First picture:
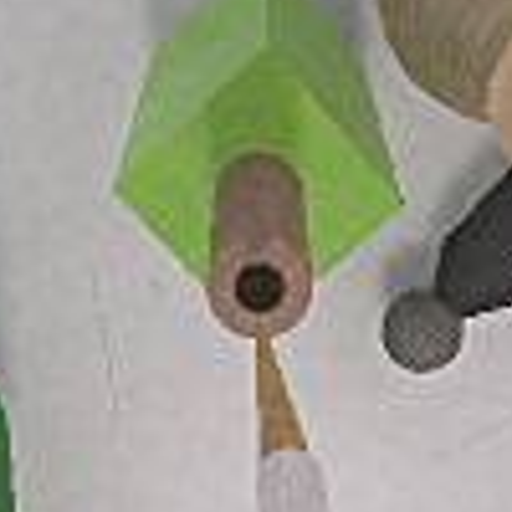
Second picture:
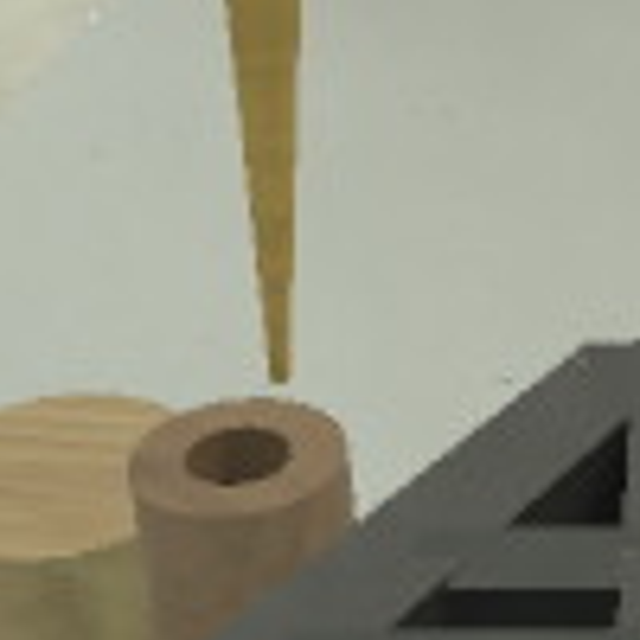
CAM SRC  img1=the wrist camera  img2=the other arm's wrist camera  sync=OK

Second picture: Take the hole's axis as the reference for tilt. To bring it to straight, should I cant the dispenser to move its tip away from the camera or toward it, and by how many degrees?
Tip away from the camera, 4.1°

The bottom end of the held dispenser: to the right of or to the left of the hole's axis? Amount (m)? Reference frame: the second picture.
Right, 0.0038 m

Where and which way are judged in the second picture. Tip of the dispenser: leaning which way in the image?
Left
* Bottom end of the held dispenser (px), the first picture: (259, 326)
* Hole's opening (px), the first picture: (259, 288)
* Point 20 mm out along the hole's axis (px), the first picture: (259, 335)
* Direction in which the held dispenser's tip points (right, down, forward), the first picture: [-0.08, -0.57, 0.82]
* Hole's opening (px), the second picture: (237, 455)
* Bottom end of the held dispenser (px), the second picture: (280, 380)
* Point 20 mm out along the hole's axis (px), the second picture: (206, 223)
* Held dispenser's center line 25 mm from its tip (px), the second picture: (266, 69)
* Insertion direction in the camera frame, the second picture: [0.05, 0.88, 0.48]
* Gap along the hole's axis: 0.0062 m
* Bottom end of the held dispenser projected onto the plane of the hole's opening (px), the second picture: (288, 451)
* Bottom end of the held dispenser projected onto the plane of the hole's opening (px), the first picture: (259, 312)

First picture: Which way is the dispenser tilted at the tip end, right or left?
Left

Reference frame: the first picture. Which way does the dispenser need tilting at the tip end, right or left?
Right
